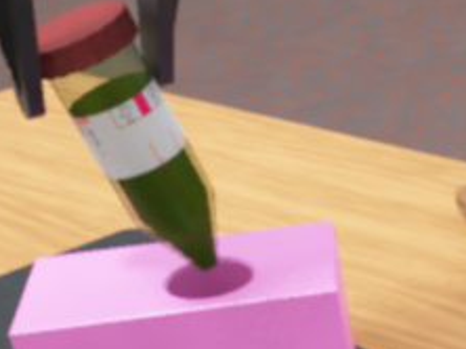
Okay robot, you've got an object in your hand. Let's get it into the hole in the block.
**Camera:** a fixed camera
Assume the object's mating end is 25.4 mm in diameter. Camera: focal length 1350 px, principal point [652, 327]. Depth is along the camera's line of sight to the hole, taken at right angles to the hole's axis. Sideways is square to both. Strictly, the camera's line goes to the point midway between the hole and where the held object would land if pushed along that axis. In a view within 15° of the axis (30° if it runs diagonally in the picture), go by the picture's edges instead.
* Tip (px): [209, 266]
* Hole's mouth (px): [210, 277]
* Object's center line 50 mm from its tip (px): [130, 129]
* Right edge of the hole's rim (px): [252, 269]
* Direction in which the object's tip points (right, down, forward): [0.28, 0.78, 0.57]
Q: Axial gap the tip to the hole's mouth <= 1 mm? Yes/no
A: Yes
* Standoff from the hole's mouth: 1.0 mm
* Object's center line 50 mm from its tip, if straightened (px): [175, 115]
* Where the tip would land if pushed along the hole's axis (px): [210, 269]
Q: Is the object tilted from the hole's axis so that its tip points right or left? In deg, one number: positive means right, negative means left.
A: 15
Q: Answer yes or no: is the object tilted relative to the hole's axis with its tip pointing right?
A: Yes
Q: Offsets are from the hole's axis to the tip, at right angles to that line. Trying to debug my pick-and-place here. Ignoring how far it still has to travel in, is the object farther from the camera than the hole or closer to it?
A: Farther
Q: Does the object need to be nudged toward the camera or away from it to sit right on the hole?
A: Toward it
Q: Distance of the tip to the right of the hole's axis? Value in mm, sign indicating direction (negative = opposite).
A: 0.7
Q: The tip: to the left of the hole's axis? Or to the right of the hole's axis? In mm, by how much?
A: Right, 0.7 mm
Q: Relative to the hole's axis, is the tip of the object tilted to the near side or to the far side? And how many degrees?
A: 0°
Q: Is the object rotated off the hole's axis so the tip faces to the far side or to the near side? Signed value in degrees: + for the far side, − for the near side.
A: 0
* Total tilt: 15°
